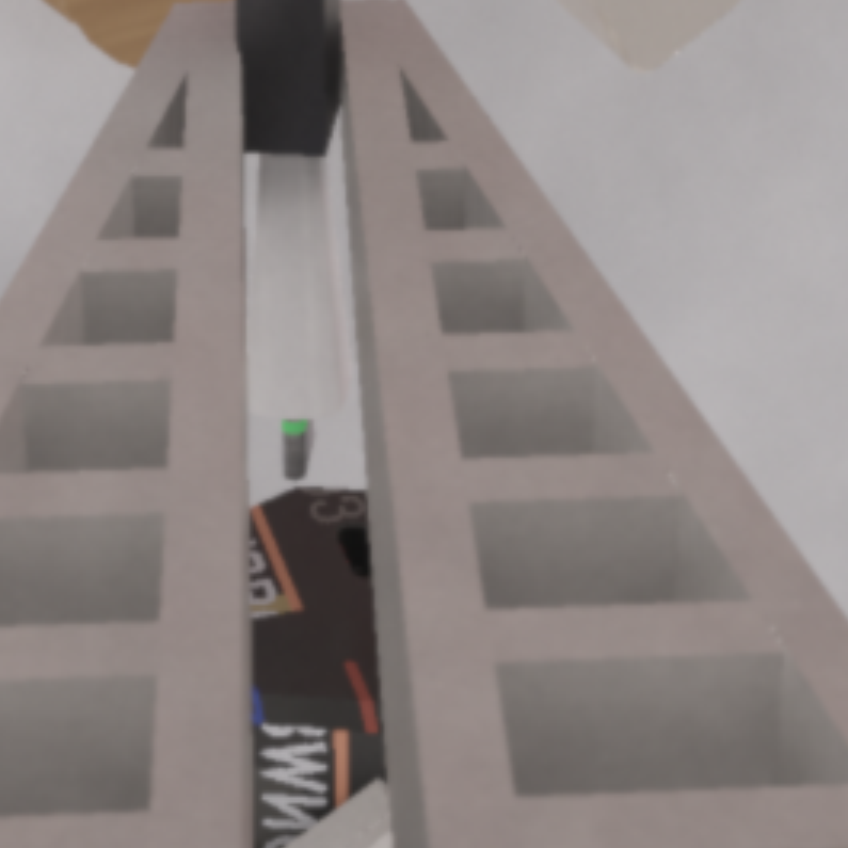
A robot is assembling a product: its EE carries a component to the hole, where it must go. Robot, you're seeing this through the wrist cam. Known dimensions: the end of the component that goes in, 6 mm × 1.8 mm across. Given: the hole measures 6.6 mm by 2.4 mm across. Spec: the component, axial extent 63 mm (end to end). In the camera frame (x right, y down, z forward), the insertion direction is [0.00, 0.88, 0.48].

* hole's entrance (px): (360, 549)
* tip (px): (298, 458)
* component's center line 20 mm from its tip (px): (293, 222)
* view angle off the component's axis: 55°
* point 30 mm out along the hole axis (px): (358, 203)
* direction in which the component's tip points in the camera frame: [0.00, 0.88, 0.48]
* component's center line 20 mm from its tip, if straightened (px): (293, 222)
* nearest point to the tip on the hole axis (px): (360, 450)
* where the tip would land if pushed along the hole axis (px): (300, 557)

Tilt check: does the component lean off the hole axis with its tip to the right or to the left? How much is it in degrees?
0°

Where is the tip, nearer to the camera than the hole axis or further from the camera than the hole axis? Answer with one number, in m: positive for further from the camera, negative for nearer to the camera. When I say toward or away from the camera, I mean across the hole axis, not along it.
-0.0009

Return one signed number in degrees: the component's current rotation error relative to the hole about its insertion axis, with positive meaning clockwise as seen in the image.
23

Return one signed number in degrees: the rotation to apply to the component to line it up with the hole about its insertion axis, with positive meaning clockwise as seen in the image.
-23

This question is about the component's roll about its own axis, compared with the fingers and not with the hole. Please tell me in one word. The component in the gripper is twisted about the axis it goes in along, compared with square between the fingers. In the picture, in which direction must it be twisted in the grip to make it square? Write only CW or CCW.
CCW

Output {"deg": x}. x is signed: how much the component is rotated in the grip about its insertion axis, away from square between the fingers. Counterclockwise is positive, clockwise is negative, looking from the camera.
{"deg": -9}

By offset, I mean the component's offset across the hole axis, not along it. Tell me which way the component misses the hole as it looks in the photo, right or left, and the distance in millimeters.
Left, 4.5 millimeters

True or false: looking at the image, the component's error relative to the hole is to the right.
False
